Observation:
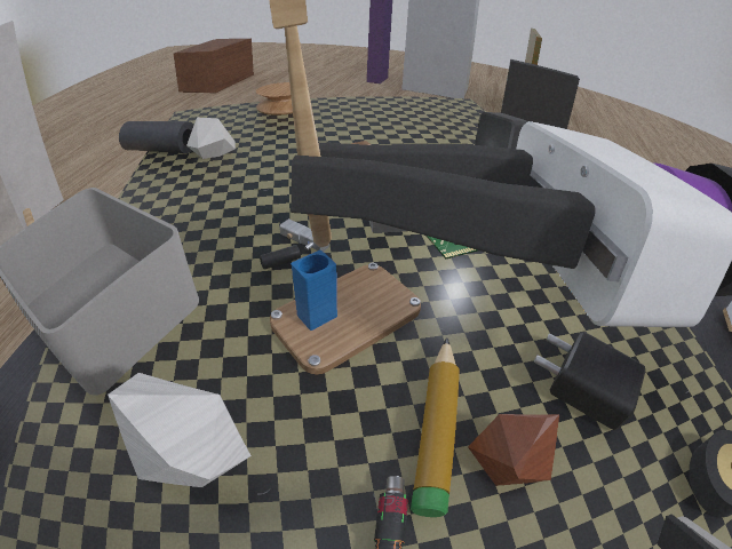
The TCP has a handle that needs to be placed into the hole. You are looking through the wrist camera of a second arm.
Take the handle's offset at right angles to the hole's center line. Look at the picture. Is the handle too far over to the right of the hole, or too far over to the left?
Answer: right
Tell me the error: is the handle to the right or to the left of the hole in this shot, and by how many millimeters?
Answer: To the right, 5.2 millimeters
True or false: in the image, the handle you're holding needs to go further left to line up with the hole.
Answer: True
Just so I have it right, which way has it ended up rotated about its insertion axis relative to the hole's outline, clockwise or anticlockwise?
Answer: Clockwise
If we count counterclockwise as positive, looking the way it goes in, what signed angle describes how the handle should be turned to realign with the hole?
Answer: 23°
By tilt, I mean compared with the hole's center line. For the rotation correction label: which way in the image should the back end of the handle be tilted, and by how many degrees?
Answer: Right, 5°
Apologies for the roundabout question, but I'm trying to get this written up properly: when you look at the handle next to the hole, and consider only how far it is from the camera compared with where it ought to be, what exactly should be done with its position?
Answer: Move it closer to the camera
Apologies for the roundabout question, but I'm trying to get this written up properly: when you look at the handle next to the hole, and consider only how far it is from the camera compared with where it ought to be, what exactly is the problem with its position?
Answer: It's too far from the camera
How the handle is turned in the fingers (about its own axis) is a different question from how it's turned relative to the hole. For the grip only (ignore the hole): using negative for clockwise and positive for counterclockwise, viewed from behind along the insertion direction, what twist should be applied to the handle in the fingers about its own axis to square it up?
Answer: -14°
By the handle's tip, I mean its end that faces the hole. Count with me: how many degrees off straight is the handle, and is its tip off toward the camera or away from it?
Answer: 12 degrees, away from the camera.
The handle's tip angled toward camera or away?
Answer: away
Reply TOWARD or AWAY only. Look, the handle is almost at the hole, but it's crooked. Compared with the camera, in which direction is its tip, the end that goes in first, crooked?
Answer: AWAY
